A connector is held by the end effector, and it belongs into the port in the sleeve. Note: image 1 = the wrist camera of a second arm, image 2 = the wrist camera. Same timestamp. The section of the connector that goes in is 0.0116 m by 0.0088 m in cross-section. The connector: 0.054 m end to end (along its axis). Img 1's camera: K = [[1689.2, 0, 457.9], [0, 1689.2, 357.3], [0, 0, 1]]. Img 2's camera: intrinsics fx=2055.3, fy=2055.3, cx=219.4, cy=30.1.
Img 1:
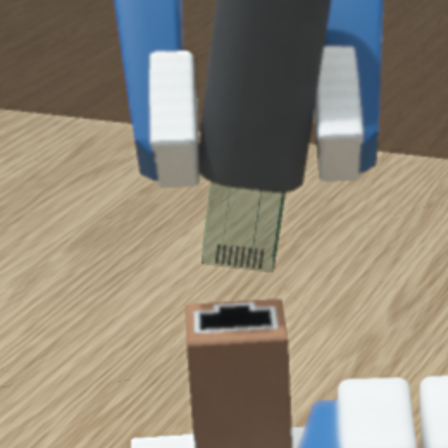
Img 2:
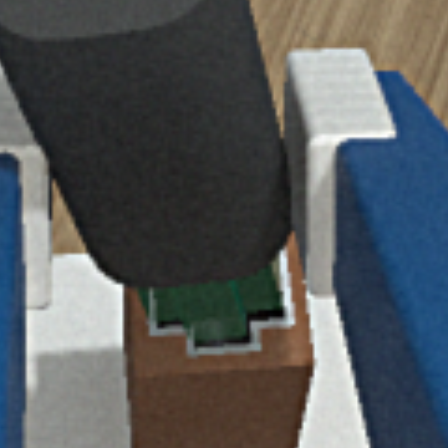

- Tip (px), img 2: [214, 281]
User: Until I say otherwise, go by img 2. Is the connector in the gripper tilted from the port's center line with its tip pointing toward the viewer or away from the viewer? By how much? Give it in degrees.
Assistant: 1° away
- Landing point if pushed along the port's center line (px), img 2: [211, 322]
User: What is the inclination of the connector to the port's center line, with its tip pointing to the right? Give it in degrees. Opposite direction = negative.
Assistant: 10
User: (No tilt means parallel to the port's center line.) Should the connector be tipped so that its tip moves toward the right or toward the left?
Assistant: Its tip should move toward the left.
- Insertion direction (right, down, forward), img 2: [-0.04, 0.52, 0.86]
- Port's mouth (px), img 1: [235, 319]
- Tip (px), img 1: [237, 261]
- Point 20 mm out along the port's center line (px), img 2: [227, 191]
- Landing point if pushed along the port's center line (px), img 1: [240, 311]
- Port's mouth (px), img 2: [217, 289]
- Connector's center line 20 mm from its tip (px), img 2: [179, 179]
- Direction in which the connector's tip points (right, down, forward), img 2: [0.14, 0.50, 0.85]
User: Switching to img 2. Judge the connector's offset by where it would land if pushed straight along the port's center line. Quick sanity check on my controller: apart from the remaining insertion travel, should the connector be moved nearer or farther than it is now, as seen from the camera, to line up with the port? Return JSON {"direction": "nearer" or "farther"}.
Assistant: {"direction": "farther"}
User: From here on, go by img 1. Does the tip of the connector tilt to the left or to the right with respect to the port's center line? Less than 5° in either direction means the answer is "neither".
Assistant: Left
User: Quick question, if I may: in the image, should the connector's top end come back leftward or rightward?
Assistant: It should come back 10° leftward.
